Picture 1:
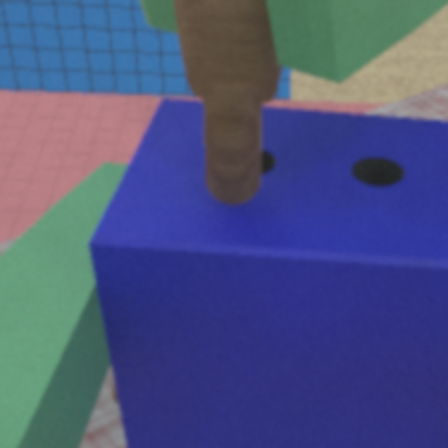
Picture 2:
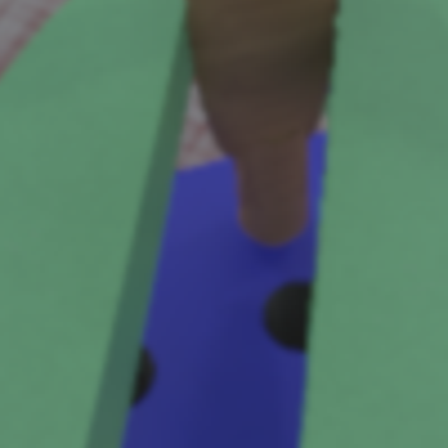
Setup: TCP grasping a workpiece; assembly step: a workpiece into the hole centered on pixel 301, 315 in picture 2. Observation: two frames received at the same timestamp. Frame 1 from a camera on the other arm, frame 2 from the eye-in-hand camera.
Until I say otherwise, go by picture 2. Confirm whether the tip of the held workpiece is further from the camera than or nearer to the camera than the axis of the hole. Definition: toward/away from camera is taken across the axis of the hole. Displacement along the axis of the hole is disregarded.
Further
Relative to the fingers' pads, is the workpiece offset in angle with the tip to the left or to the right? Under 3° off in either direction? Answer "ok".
Right
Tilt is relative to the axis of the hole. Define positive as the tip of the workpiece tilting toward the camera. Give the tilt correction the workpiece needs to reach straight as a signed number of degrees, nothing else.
-2
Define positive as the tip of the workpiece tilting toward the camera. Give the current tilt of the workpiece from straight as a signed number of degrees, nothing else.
2
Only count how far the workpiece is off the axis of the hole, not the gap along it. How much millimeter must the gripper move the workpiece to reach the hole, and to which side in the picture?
3 mm to the right
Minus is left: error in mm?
-3 mm
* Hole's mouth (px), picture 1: [248, 161]
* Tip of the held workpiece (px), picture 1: [233, 190]
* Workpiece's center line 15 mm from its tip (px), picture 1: [233, 88]
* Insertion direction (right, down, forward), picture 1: [-0.09, 0.80, 0.60]
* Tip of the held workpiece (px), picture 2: [274, 220]
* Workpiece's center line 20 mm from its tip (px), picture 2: [267, 93]
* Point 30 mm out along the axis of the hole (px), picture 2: [322, 139]
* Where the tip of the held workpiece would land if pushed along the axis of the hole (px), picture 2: [273, 229]
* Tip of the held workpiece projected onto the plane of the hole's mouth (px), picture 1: [233, 201]
